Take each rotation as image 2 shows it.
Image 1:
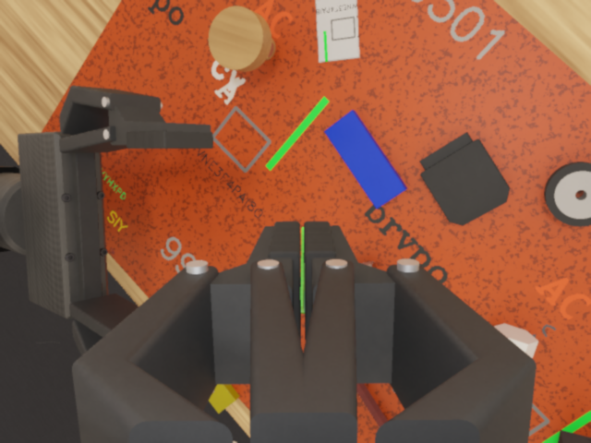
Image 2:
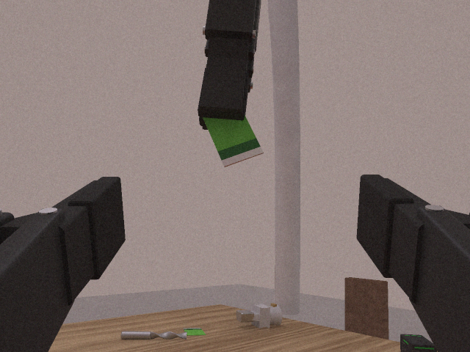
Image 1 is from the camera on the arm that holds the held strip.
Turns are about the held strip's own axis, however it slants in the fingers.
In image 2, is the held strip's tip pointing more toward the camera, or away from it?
Toward

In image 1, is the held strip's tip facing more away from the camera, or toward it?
Away

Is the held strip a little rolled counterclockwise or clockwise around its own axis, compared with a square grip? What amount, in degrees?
1.3 degrees counterclockwise
